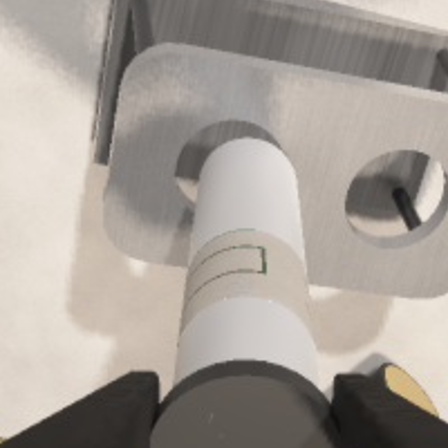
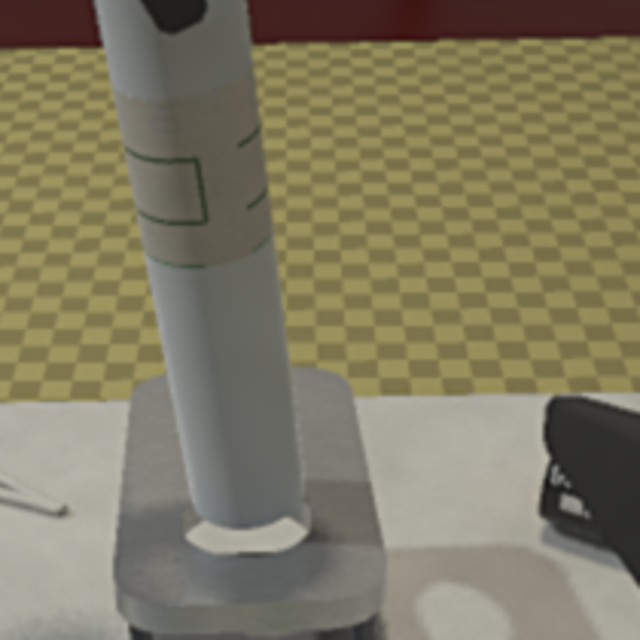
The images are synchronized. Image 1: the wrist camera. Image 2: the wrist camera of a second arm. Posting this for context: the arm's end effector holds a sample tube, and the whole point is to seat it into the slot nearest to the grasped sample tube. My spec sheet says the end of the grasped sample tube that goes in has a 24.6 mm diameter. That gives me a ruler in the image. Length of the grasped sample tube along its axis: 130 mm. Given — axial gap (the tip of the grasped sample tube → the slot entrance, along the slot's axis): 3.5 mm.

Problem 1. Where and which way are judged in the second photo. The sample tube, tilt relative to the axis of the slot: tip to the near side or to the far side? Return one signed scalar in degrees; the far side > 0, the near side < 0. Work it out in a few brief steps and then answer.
Tip at (249, 495)
50 mm back along its center line: (218, 298)
If it were straight, that would be at (241, 279)
The difference has a component of 14.5 px to the near side
At about 2.02 px/mm, that's 14.5 / 2.02 = 7.2 mm
Its back end leans asin(7.2 / 50) = 8° that way, so its tip points to the far side
=> 8
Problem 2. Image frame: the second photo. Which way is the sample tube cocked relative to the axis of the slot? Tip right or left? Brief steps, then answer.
Tip at (249, 495)
50 mm back along its center line: (218, 298)
If it were straight, that would be at (241, 279)
The difference has a component of 24.3 px left
At about 5.13 px/mm, that's 24.3 / 5.13 = 4.7 mm
Its back end leans asin(4.7 / 50) = 5° that way, so its tip points right
=> right
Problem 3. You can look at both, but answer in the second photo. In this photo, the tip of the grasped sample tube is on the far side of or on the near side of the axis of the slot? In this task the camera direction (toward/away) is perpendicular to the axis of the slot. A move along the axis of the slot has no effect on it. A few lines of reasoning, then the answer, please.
The second photo: tip at (249, 495), slot at (246, 519)
The first photo: tip at (247, 185), slot at (231, 174)
Let g be the gap along the axis, d the offset away from the second photo's camera, and s the offset to the right in the second photo
s ≈ 0.8 mm
In the second photo it looks 5.1 mm out along the axis: 0.84 g + 0.54 d = 5.1
In the first photo it looks 3.3 mm across the axis (right is positive): 0.9 d - 0.43 s = 3.3
Solving: g = 3.5 mm, d = 4.0 mm
=> far side
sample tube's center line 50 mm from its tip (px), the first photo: (247, 260)
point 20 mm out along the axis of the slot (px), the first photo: (240, 209)
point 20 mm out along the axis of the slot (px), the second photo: (243, 437)
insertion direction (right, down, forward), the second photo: [0.04, 0.86, 0.50]
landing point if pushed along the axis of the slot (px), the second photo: (249, 508)
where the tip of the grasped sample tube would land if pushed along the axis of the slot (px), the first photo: (246, 179)
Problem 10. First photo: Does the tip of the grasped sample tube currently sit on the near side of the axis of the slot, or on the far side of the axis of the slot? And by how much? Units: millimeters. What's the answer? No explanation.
far side, 2.5 mm
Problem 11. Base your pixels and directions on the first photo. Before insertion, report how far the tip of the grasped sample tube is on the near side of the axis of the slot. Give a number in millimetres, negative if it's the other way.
-2.5
